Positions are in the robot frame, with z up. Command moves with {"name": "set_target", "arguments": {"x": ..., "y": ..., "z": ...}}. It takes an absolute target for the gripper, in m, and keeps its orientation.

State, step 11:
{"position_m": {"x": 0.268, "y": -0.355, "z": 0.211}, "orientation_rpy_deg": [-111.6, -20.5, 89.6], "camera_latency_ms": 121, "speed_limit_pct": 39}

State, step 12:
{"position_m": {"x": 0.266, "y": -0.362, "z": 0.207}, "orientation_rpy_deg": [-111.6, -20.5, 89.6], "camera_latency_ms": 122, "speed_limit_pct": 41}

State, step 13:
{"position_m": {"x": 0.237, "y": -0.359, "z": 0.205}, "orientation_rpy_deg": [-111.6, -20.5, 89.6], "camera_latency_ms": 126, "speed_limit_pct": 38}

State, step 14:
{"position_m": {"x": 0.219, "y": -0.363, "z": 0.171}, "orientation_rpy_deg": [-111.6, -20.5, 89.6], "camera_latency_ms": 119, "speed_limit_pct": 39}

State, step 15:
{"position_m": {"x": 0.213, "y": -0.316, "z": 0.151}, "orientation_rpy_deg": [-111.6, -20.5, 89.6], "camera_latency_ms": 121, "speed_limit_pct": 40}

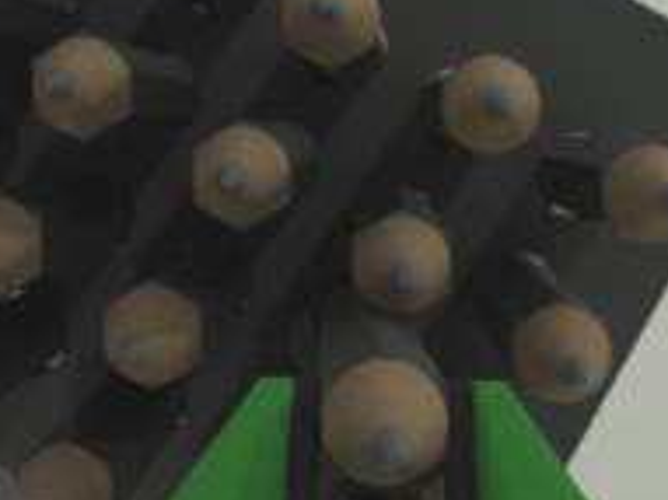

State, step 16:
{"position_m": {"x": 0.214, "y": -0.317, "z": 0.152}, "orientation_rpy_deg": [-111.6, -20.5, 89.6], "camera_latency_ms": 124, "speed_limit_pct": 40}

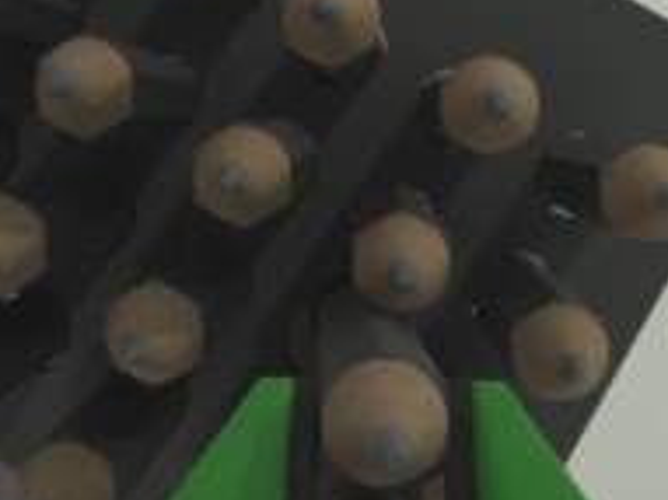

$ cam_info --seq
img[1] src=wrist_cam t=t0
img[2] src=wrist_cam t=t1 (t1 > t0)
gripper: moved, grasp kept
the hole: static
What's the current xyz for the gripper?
{"x": 0.214, "y": -0.317, "z": 0.152}

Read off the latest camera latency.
124 ms

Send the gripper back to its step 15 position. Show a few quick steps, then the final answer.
Now at {"x": 0.214, "y": -0.317, "z": 0.152}
Move by {"x": -0.001, "y": 0.001, "z": -0.001}
x: 0.214 - 0.001 = 0.213
y: -0.317 + 0.001 = -0.316
z: 0.152 - 0.001 = 0.151
Final answer: {"name": "set_target", "arguments": {"x": 0.213, "y": -0.316, "z": 0.151}}
